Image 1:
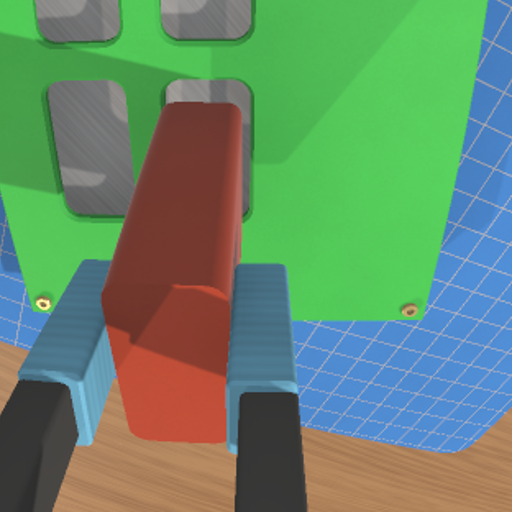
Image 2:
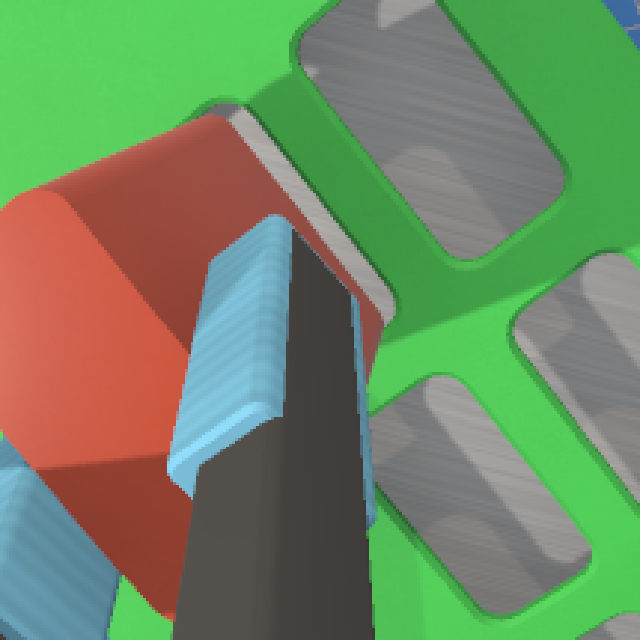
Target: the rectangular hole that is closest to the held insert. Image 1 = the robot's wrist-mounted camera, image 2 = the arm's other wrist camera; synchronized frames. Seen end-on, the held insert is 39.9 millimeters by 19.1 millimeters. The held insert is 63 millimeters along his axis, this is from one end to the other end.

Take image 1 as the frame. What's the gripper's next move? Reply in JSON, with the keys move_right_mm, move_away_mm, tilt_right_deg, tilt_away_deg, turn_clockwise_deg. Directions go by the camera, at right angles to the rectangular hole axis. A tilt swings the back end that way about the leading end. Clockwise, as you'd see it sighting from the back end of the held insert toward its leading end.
{"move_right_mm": 0.6, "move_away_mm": -0.1, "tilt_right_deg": 0, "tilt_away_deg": 0, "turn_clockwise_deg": 0}
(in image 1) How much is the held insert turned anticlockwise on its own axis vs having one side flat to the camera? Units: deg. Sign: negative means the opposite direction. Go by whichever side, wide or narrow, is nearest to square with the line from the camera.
+10
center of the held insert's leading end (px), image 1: [203, 176]
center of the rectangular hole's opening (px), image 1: [208, 156]
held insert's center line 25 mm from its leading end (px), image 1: [193, 238]
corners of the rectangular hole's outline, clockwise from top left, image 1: [162, 80], [250, 81], [249, 222], [172, 221]
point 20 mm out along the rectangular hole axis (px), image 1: [202, 199]
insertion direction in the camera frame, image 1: [0.01, -0.54, 0.84]
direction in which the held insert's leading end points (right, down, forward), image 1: [0.01, -0.54, 0.84]
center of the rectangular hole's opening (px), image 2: [263, 246]
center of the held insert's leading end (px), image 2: [252, 258]
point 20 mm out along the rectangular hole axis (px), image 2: [234, 278]
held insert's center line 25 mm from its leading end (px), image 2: [211, 305]
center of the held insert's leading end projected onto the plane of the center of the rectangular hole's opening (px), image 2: [266, 243]
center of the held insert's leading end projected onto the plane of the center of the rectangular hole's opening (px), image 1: [206, 156]
